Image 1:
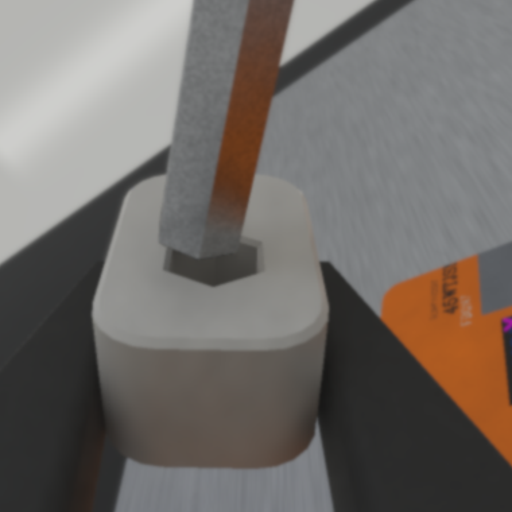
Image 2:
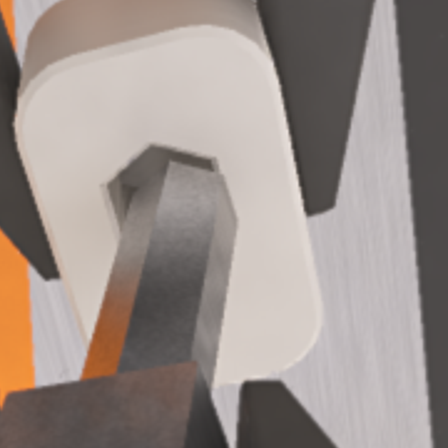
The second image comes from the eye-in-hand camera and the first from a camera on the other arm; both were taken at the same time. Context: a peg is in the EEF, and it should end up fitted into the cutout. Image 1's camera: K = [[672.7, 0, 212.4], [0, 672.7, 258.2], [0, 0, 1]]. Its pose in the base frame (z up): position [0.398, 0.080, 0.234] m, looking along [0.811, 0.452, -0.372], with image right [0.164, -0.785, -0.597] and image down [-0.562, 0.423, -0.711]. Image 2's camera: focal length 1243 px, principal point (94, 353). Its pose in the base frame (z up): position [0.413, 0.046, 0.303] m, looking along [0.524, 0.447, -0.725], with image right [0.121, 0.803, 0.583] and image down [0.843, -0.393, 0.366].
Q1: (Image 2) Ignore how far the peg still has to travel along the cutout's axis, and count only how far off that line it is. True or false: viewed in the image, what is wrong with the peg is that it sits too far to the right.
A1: True
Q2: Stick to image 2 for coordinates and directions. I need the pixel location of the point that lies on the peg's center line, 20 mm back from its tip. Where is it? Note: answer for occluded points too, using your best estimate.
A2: (162, 311)
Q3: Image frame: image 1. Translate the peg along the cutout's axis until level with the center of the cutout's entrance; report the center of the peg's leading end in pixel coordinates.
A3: (197, 257)
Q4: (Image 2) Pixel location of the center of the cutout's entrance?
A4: (165, 201)
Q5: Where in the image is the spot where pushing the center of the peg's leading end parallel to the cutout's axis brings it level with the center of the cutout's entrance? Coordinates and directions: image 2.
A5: (184, 193)
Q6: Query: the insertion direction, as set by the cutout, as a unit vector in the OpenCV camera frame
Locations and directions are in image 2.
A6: [0.01, -0.57, 0.82]
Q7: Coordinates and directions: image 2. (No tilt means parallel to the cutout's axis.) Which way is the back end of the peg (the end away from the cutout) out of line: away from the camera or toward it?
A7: Away from the camera
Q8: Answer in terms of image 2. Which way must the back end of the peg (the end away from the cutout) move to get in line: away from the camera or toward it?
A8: Toward it
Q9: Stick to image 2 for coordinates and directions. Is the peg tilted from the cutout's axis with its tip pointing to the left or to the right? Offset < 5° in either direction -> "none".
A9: right
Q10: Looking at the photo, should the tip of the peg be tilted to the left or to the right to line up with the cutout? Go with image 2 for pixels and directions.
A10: To the left.
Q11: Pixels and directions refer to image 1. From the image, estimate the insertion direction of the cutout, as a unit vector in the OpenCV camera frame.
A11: [0.00, 0.85, 0.52]
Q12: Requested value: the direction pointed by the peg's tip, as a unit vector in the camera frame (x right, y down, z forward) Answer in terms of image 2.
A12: [0.17, -0.61, 0.77]
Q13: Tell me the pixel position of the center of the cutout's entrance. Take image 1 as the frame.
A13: (214, 255)
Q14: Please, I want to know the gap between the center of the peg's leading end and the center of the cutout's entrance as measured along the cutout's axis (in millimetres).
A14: 2.7
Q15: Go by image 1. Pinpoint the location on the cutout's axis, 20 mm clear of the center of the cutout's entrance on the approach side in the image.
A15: (214, 111)
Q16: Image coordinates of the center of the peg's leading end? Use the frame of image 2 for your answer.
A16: (186, 204)
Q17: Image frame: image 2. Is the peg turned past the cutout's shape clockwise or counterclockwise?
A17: counterclockwise
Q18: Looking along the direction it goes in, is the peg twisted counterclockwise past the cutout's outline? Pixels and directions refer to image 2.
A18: Yes.
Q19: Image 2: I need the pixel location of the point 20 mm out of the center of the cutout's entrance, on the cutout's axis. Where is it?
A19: (173, 298)
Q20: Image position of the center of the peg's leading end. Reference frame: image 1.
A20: (196, 239)
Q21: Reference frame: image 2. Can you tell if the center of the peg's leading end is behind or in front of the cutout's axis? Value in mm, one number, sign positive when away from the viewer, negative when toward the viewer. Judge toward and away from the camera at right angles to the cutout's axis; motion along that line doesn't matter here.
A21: -0.8
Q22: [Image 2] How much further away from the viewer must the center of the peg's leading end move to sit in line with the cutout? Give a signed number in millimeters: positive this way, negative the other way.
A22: 0.8
